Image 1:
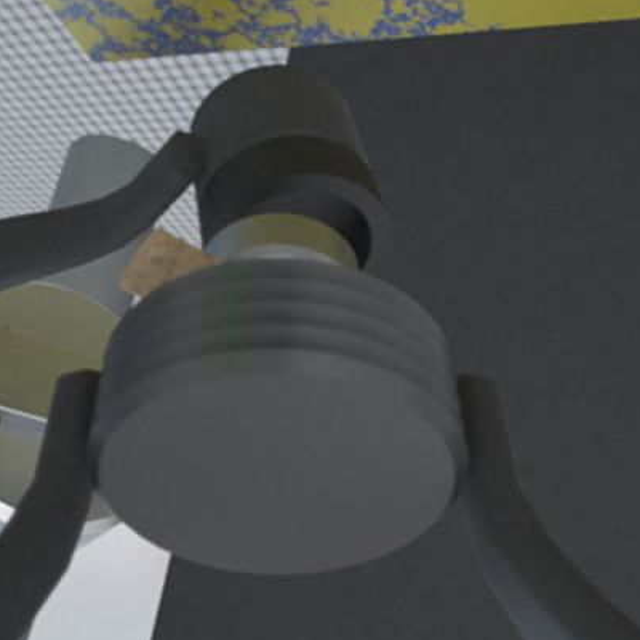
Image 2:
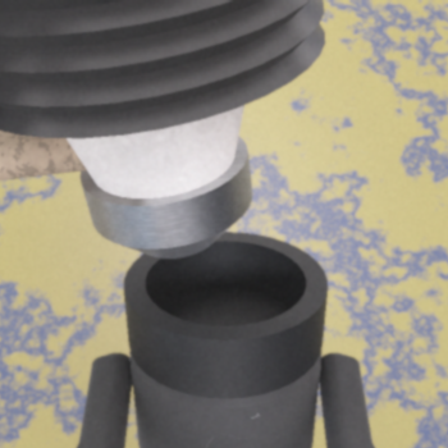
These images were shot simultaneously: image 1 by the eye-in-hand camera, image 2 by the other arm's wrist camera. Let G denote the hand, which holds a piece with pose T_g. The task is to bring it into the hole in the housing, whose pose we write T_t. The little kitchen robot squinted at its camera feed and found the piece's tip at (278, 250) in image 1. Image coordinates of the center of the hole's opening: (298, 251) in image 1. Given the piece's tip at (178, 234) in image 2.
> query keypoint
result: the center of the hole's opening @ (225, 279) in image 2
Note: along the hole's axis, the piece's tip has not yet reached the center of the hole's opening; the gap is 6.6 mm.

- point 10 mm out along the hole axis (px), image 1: (308, 291)
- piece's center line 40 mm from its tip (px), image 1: (276, 455)
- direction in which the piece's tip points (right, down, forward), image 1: [0.02, -0.72, 0.70]
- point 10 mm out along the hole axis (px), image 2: (225, 223)
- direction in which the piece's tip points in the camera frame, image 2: [0.13, 0.76, 0.64]
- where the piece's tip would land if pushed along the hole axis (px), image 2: (180, 270)
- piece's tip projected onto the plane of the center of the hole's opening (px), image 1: (273, 223)

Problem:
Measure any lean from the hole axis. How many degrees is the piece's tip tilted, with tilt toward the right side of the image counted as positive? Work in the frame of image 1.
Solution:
9°

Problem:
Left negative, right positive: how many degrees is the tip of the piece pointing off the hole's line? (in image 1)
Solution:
9°

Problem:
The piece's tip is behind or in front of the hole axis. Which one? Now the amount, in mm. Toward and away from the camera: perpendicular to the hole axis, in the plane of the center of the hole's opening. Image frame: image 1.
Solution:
in front, 7.3 mm

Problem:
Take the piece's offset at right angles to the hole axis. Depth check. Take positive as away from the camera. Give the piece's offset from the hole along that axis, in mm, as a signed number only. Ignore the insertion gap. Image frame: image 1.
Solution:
-7.3

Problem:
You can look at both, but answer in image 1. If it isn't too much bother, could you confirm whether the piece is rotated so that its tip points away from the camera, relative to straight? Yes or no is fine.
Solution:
Yes

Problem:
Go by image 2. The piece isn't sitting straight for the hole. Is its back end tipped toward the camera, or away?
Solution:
Toward

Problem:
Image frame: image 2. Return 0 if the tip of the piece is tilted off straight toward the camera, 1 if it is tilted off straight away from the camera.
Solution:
1
